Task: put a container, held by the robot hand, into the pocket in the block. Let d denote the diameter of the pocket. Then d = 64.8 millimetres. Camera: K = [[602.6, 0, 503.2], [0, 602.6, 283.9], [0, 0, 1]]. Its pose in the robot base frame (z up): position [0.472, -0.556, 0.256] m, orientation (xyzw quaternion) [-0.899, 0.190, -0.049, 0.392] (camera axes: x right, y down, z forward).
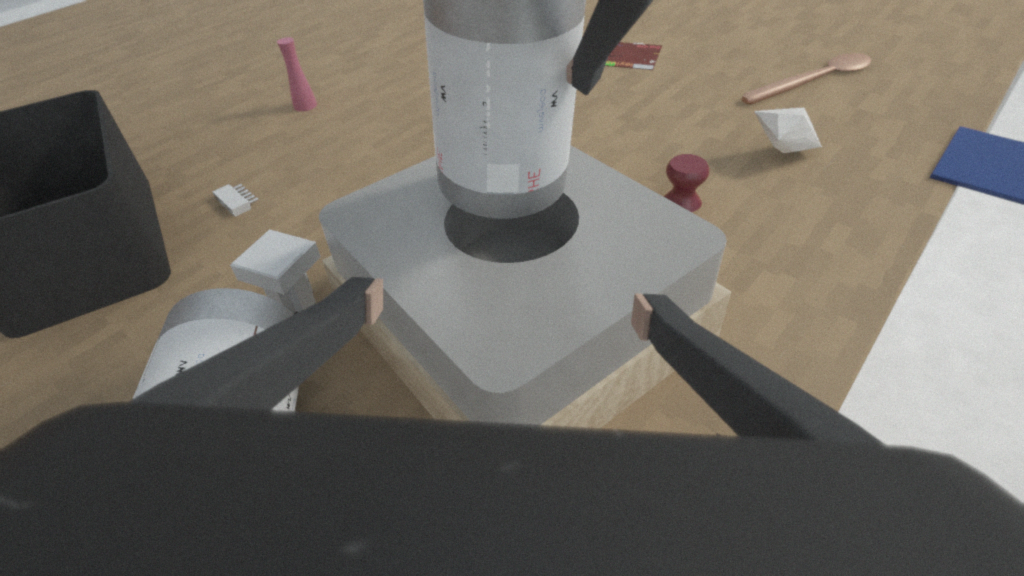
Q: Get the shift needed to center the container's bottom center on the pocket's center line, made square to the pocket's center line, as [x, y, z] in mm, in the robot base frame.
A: [-3.9, -20.0, 0.0]
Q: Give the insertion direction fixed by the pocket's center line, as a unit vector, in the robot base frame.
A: [0.00, 0.00, -1.00]
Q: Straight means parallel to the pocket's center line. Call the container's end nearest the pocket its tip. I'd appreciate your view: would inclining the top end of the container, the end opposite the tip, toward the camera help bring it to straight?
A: No
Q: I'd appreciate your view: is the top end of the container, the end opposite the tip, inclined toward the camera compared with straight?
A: Yes
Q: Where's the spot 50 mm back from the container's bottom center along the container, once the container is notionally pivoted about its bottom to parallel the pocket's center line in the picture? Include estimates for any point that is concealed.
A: (494, 83)
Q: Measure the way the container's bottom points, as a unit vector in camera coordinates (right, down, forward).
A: [-0.01, 0.69, 0.72]
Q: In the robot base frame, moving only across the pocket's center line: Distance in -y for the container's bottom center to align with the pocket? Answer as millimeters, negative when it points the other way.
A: 20
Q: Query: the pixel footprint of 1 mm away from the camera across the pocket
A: 1.3
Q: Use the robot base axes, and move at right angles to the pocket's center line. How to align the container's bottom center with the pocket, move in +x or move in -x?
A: -x
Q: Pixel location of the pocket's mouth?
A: (511, 218)
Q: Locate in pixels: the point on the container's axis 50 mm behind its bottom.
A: (503, 86)
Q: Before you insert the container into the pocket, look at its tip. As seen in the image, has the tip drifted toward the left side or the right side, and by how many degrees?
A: The left side, 4.2 degrees
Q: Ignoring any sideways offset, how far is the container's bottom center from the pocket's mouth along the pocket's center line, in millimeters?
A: 9 mm
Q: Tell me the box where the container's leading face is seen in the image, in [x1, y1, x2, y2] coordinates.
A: [442, 146, 561, 218]
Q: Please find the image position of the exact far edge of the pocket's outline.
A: (508, 180)
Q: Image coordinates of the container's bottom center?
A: (501, 180)
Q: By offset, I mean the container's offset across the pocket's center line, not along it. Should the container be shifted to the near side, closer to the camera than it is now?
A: Yes
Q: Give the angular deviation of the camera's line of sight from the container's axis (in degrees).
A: 53.4°
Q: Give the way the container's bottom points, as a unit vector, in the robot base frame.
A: [-0.05, 0.07, -1.00]
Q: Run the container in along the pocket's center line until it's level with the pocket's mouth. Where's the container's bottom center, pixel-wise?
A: (502, 194)
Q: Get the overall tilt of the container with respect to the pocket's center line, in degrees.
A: 5.1°
